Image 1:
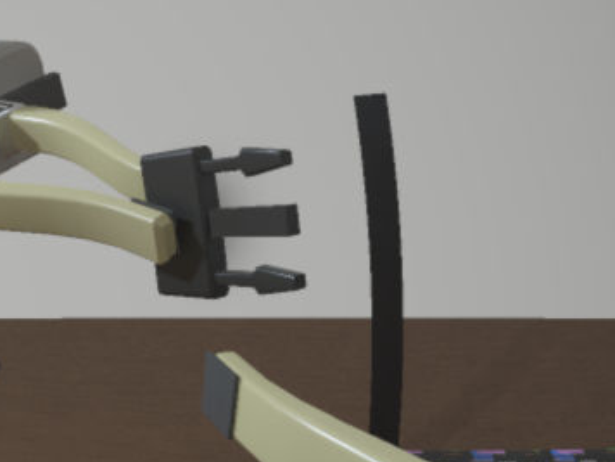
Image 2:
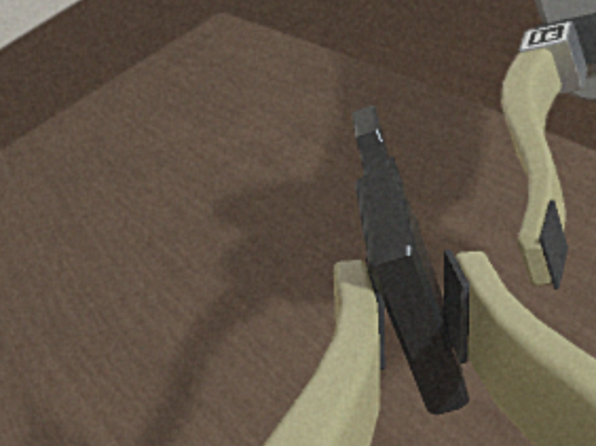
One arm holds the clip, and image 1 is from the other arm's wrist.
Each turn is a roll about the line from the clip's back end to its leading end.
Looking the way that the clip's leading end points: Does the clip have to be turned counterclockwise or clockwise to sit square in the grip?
Clockwise
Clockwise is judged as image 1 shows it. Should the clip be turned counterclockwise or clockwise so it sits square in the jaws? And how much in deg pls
18 degrees counterclockwise
